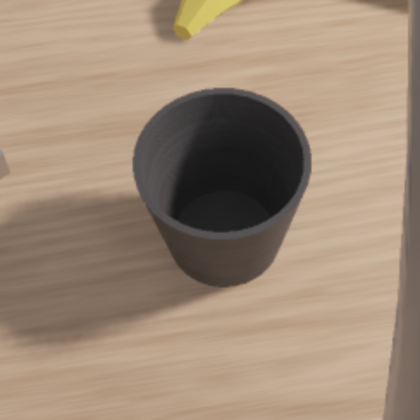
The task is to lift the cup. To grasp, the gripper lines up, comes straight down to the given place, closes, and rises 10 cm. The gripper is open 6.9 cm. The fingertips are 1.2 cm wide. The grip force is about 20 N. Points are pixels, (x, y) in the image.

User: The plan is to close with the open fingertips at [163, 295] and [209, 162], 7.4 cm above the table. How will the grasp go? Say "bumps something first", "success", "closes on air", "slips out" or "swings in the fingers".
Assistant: closes on air
